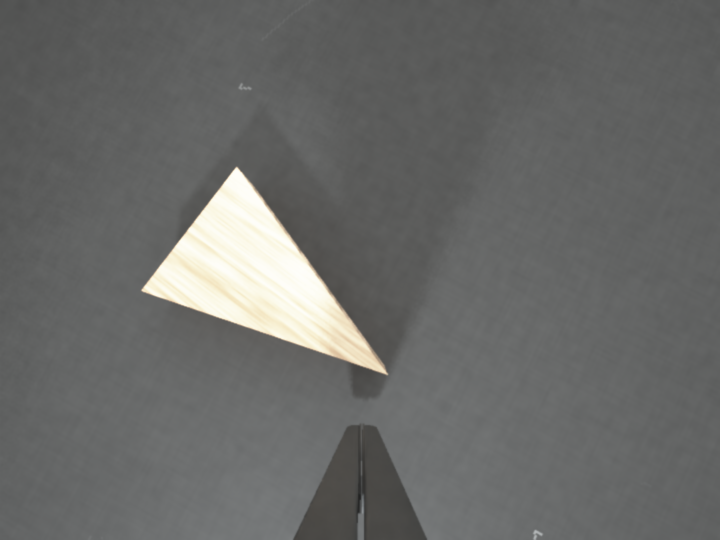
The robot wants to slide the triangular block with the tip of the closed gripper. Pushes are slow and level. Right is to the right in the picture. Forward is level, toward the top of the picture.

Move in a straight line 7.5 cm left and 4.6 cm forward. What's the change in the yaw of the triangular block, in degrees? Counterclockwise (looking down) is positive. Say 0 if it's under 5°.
0

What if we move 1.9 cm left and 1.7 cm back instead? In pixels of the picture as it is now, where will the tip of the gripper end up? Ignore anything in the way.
[303, 485]

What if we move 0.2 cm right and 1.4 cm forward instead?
[367, 388]

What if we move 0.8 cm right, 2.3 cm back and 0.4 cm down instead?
[386, 500]
